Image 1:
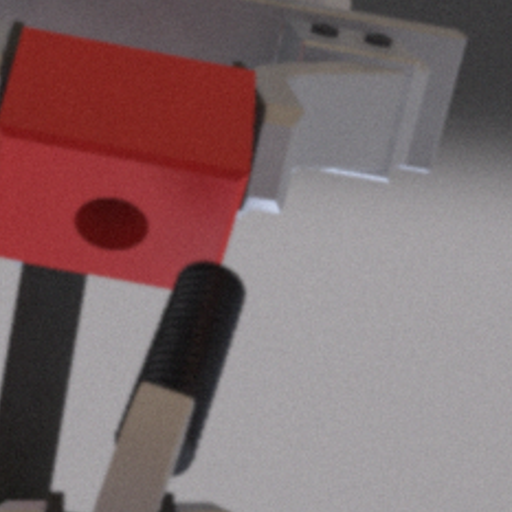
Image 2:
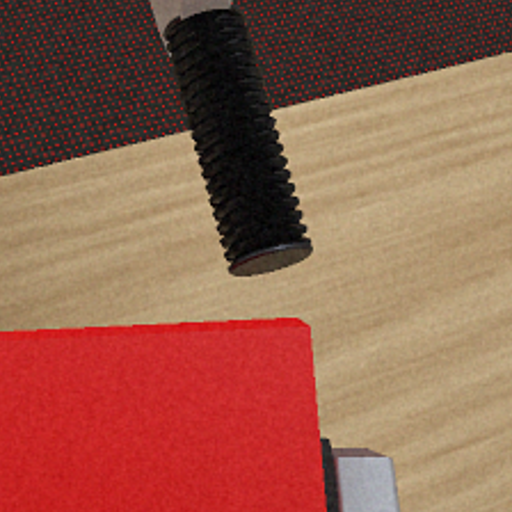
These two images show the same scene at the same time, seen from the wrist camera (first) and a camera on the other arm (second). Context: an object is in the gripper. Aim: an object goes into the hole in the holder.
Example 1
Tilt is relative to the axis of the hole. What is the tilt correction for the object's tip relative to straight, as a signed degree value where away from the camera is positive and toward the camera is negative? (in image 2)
+2°
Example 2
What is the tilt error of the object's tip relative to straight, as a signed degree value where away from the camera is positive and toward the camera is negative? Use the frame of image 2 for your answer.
-2°
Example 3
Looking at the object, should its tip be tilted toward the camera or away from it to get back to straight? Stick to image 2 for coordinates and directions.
away
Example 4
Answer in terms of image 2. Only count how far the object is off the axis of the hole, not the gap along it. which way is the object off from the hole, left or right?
right
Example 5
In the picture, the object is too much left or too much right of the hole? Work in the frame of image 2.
Too much right
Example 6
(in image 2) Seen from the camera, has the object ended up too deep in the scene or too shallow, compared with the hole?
Too deep
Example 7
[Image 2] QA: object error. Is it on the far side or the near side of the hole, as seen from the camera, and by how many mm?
Far side, 0.7 mm
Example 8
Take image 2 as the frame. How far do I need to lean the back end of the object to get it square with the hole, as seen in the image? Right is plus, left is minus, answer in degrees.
11°
